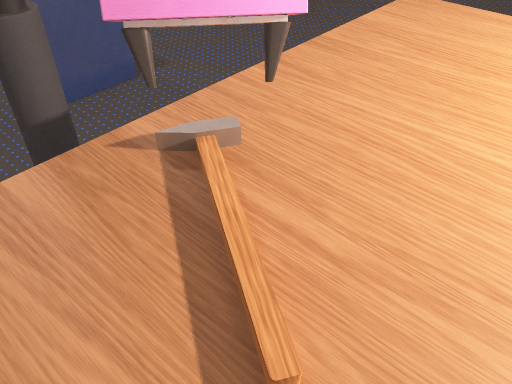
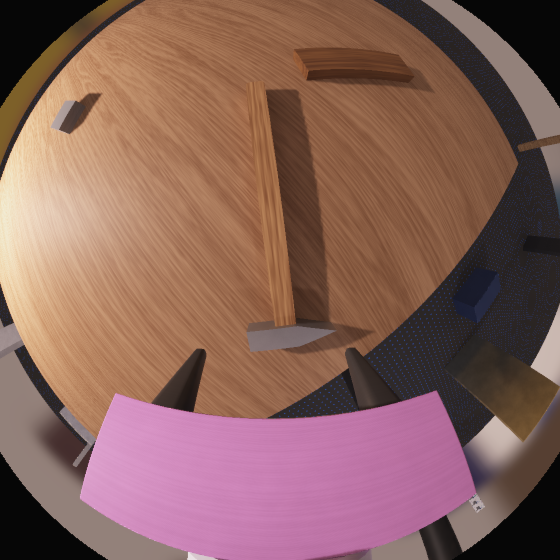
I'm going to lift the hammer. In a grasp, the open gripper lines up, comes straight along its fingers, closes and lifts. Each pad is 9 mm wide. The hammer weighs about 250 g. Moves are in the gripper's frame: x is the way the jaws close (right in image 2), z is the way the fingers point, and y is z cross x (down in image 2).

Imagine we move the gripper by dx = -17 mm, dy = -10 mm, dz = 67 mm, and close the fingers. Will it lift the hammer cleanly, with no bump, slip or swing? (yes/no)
no

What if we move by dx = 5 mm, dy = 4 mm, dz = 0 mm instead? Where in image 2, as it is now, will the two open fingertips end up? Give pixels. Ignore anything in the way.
[214, 356] and [351, 354]

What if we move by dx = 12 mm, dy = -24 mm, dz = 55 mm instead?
[232, 279] and [347, 278]

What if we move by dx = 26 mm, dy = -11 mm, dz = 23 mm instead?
[245, 318] and [372, 315]

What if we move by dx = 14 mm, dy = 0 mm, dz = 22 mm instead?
[231, 330] and [355, 328]
